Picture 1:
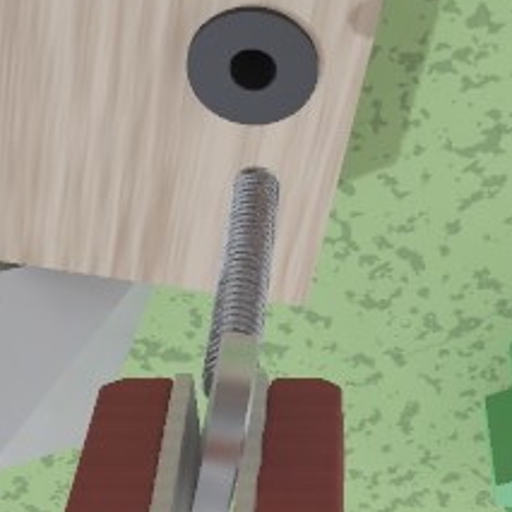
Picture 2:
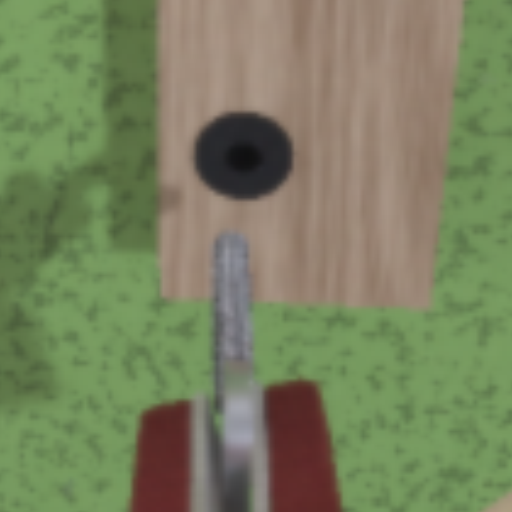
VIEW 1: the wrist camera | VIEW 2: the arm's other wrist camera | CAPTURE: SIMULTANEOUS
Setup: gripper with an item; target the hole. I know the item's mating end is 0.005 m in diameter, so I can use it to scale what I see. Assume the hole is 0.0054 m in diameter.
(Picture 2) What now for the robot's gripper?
Tilt the item's rear end 3° to the left, pivoting on its tip. Shift the item 1.2 mm to the right. Then slide it straight in.
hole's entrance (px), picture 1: [252, 70]
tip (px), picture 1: [257, 183]
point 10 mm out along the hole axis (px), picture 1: [249, 117]
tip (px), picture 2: [230, 245]
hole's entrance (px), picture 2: [243, 158]
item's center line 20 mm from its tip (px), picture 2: [233, 342]
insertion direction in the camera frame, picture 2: [0.04, -0.45, 0.89]
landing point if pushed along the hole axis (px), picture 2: [235, 157]
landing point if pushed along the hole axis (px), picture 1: [262, 73]
